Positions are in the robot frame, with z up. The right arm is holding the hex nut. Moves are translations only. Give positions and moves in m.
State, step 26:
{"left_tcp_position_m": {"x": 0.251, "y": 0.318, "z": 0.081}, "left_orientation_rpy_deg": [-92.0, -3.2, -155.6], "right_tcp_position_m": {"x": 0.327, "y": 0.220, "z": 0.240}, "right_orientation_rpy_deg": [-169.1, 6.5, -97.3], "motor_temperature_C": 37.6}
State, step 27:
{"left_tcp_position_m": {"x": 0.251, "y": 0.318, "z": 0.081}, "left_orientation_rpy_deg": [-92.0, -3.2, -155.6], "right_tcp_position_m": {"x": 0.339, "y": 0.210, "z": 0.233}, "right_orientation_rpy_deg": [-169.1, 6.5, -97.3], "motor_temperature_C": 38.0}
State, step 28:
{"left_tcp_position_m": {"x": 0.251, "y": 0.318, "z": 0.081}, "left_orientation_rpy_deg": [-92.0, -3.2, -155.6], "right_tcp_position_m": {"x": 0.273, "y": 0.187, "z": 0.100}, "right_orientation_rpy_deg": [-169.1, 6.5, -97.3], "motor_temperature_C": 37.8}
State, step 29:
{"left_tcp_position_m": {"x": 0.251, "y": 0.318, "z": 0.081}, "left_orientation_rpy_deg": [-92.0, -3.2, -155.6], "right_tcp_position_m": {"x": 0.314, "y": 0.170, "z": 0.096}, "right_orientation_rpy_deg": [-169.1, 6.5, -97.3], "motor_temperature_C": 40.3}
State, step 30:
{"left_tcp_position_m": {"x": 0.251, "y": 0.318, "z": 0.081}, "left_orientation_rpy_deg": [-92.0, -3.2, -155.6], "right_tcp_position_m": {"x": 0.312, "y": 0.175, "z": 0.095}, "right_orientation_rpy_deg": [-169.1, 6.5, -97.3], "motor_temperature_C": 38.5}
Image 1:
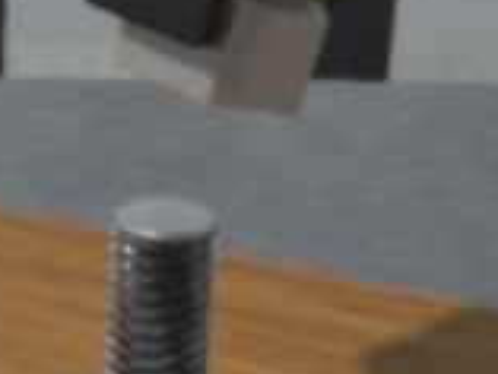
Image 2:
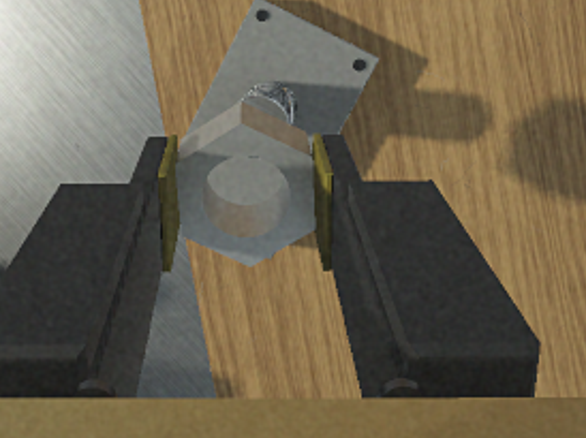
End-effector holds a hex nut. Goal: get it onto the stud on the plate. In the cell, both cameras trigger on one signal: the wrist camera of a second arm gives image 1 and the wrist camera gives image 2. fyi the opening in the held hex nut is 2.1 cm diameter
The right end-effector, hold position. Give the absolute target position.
{"x": 0.312, "y": 0.175, "z": 0.095}
